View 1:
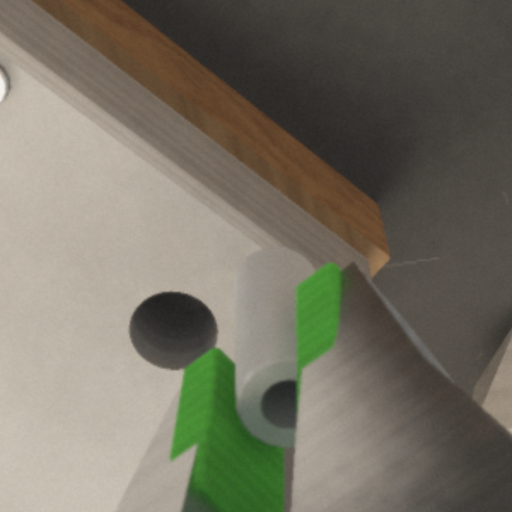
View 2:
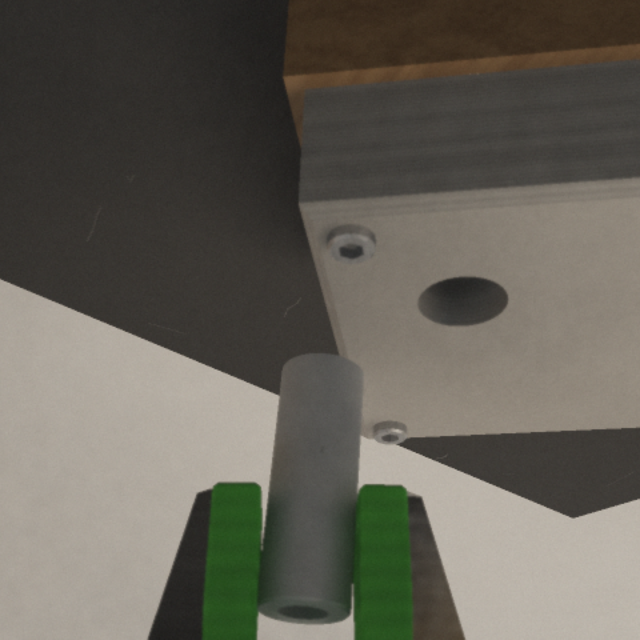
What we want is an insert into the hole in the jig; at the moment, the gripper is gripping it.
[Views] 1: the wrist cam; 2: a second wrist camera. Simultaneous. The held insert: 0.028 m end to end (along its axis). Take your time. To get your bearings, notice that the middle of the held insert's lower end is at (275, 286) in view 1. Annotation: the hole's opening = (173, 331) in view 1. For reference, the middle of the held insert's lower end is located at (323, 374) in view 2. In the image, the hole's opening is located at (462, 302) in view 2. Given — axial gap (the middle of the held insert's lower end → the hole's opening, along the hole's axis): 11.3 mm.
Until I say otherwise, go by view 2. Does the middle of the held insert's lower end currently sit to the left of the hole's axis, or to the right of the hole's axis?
Left
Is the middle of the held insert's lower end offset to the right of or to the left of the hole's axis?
Left
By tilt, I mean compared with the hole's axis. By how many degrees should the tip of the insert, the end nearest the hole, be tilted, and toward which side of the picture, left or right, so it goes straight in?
3° to the left
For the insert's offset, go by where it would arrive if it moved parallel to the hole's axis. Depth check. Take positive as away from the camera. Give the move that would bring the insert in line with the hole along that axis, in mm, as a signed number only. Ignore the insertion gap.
+1.8
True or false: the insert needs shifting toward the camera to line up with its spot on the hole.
False
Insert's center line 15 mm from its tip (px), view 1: (281, 342)
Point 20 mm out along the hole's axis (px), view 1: (160, 410)
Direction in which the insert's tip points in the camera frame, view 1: [-0.05, -0.46, 0.89]
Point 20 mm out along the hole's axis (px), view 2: (473, 443)
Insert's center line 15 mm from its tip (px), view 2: (313, 489)
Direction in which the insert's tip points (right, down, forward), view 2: [0.06, -0.81, 0.58]
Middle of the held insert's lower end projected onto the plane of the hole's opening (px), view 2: (325, 298)
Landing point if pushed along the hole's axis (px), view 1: (275, 248)
